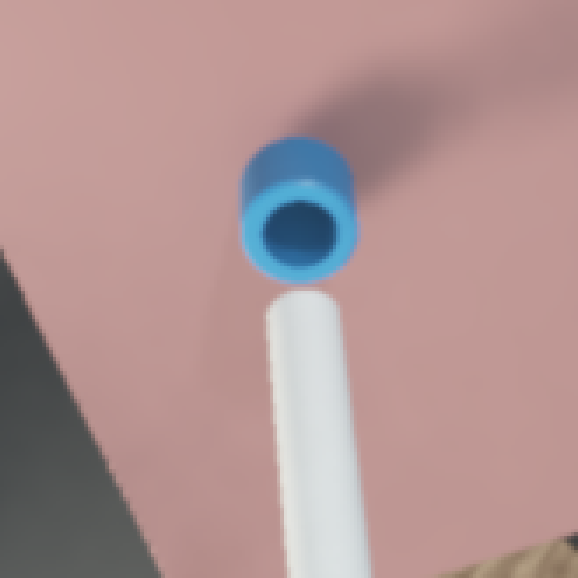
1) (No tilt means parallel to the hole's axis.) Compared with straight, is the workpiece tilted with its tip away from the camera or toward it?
It's tilted with its tip toward the camera.

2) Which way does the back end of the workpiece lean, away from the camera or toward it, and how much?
Away from the camera, 14 degrees.

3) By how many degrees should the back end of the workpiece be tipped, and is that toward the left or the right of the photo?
2°, toward the left.

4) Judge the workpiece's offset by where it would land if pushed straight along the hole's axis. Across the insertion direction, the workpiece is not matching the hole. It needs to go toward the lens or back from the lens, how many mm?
Toward the lens, 4 mm.
